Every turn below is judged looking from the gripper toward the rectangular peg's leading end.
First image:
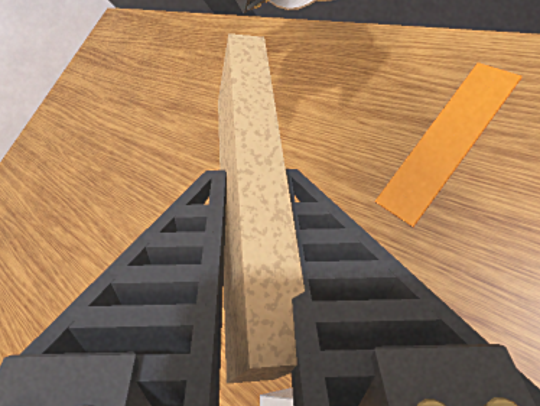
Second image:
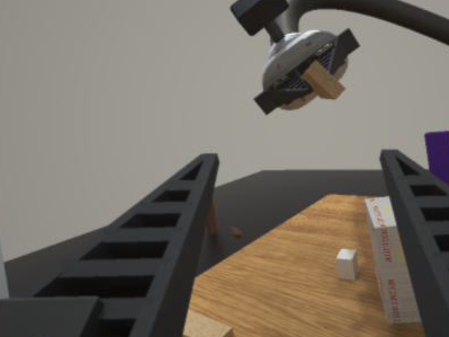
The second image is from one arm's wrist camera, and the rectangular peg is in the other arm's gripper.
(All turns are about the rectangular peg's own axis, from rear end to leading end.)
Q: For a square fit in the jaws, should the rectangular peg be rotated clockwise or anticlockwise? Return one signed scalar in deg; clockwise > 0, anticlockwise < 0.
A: -11
